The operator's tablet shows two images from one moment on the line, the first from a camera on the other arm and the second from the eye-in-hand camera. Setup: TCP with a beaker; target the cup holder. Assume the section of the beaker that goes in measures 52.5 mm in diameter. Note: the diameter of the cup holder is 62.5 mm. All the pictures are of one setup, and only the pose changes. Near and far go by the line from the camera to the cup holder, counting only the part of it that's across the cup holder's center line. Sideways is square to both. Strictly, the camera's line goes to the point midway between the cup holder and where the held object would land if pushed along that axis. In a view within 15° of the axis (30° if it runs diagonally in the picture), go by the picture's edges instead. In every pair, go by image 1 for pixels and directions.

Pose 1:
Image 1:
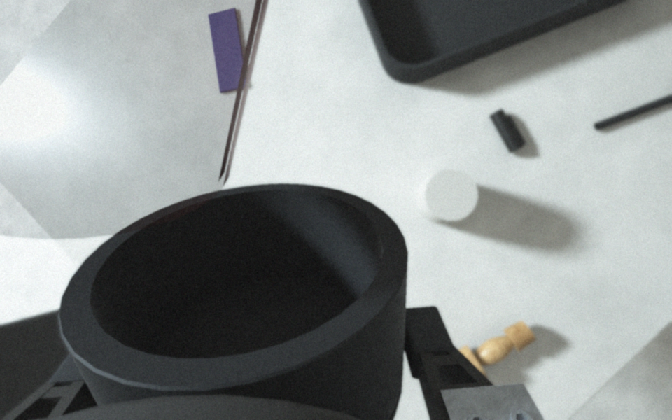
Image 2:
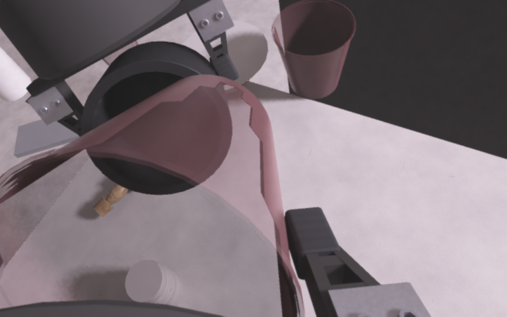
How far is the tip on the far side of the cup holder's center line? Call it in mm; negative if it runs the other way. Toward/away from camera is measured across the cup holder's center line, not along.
12.3
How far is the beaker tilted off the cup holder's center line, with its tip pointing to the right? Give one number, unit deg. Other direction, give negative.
-11
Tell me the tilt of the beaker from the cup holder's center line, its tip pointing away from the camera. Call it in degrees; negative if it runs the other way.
12

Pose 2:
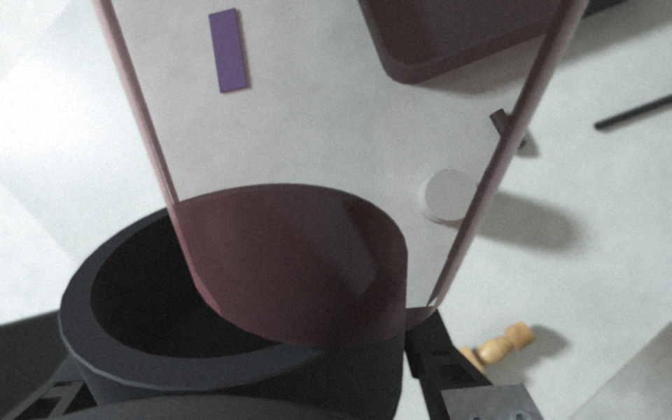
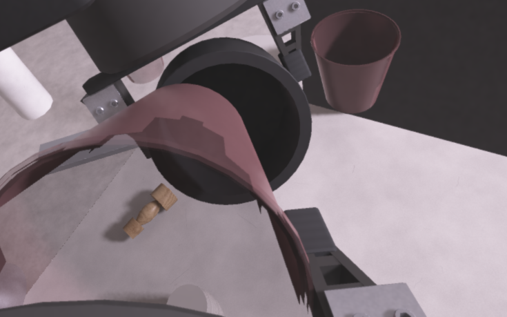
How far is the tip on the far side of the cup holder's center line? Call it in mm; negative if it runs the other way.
-9.4
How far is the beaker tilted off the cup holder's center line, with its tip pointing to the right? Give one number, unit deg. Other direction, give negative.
-6
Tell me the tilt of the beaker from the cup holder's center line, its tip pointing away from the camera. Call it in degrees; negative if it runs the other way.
3
